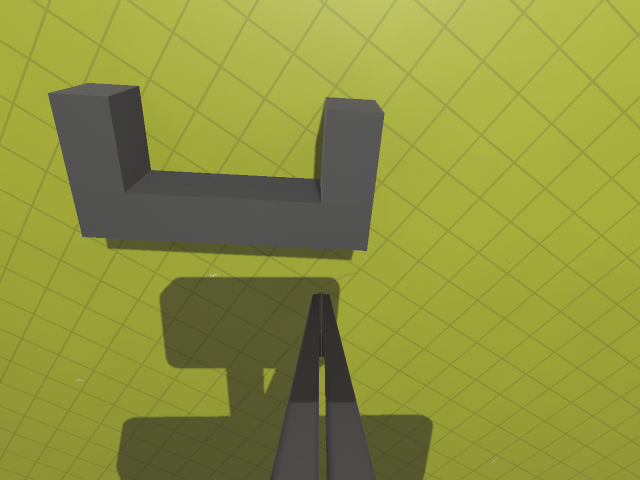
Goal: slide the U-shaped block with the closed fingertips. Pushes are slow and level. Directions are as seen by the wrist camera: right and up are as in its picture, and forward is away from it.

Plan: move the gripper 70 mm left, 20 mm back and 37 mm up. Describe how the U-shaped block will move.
It slides, and turns clockwise by about 10° (seen from above).
